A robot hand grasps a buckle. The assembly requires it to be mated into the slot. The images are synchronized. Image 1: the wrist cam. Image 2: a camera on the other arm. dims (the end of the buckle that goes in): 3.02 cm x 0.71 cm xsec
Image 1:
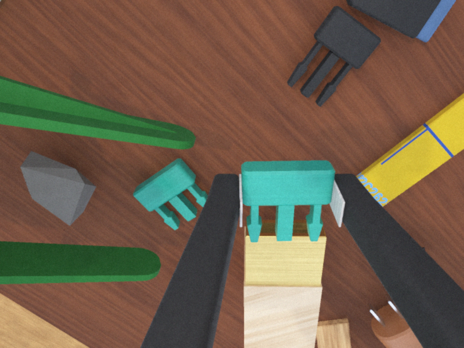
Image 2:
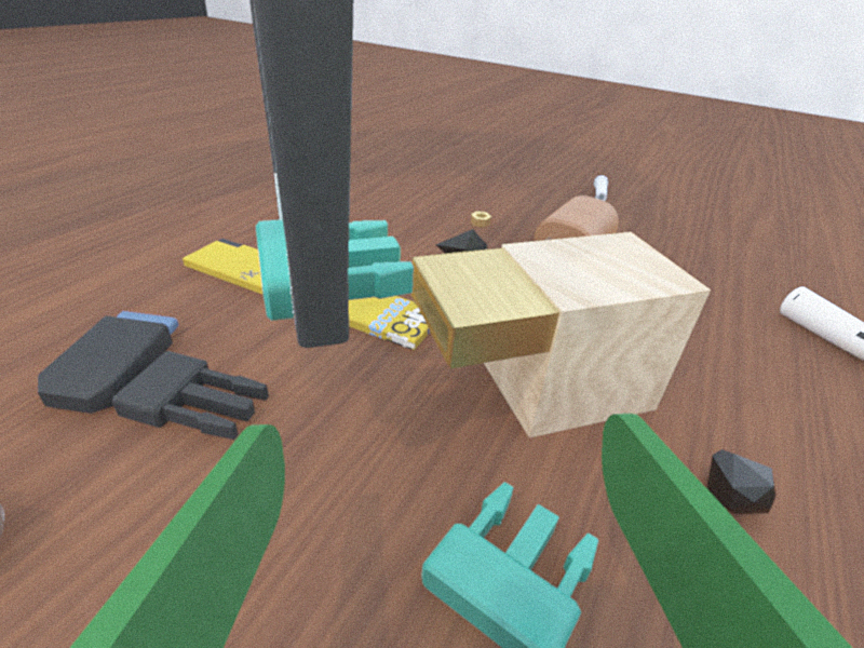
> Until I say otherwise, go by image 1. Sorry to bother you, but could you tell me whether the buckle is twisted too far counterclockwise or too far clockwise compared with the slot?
Counterclockwise
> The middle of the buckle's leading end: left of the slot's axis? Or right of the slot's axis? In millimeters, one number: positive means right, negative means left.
-0.4
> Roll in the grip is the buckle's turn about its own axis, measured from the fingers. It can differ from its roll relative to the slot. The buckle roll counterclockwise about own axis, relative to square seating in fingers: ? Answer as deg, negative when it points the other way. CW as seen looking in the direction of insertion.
0
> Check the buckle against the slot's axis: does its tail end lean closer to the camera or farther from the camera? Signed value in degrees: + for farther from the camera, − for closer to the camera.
0
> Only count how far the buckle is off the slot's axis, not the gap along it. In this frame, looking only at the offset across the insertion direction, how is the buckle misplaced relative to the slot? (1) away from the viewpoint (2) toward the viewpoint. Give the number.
2
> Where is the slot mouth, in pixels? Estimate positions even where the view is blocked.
(284,227)
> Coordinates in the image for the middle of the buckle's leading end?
(283,236)
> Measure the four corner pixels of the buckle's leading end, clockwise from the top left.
(249,231), (314,230), (318,241), (250,242)
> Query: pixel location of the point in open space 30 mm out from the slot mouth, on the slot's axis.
(288,171)
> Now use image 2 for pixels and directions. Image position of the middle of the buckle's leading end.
(397,254)
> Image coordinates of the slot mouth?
(429,309)
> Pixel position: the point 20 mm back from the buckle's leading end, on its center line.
(316,262)
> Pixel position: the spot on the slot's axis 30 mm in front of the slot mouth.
(322,323)
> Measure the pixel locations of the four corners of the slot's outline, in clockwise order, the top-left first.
(414,270), (448,330), (446,354), (413,292)
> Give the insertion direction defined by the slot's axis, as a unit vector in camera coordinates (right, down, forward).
[0.95, -0.13, 0.29]
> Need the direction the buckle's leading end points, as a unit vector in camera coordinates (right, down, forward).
[0.95, -0.13, 0.29]
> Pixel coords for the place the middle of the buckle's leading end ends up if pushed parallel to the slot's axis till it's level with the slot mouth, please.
(437,250)
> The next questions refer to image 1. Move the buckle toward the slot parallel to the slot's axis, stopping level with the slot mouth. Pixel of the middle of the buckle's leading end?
(282,256)
